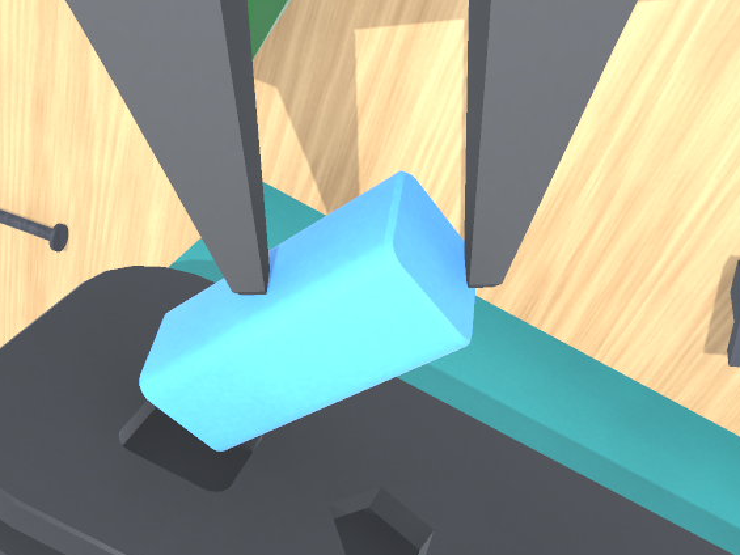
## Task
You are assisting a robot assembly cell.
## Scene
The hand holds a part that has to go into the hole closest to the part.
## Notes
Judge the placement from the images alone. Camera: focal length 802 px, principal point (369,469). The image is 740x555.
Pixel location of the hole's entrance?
(194,434)
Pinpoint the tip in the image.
(194,382)
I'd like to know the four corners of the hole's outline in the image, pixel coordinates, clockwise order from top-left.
(168,376), (268,428), (222,498), (110,441)
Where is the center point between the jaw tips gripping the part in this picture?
(367,283)
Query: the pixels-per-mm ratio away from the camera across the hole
5.5
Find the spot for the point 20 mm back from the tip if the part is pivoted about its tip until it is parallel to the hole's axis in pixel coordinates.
(236,249)
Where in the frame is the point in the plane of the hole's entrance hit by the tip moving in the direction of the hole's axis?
(184,413)
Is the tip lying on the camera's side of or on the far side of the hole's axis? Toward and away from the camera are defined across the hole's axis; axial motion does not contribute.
far side
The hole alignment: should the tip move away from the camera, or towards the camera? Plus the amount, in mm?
3 mm towards
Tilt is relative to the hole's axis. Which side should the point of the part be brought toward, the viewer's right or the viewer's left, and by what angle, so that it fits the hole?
The viewer's right, 31.0°
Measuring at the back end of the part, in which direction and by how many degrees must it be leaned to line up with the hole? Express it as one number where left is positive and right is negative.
+31.0°
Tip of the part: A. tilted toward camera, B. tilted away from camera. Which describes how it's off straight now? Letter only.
B
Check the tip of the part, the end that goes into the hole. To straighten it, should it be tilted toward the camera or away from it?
Toward the camera
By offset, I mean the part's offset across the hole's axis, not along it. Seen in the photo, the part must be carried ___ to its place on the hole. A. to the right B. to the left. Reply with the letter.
A
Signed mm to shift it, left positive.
-2 mm
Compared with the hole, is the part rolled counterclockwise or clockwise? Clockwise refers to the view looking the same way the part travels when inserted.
counterclockwise
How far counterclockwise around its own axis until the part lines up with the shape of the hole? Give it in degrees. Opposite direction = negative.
-16.2
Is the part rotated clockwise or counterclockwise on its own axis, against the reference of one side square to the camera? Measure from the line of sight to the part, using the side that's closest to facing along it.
counterclockwise
